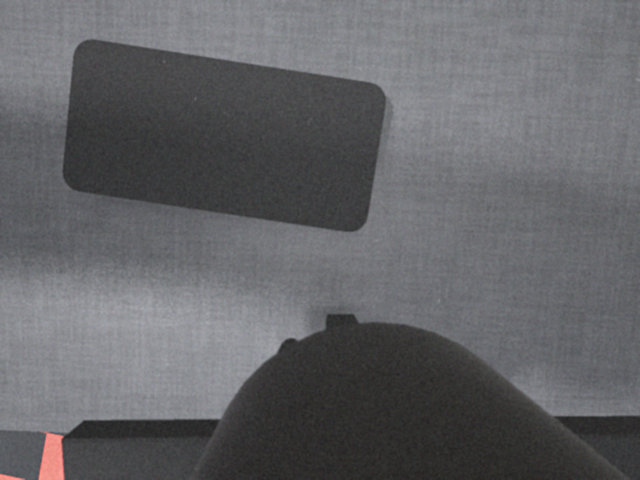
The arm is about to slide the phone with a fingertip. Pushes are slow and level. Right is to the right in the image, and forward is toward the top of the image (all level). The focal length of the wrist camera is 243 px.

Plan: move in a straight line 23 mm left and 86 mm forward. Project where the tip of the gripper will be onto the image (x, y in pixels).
(295, 155)

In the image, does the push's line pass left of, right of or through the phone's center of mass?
Right of it

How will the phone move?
It slides, and turns counterclockwise by about 20° (seen from above).
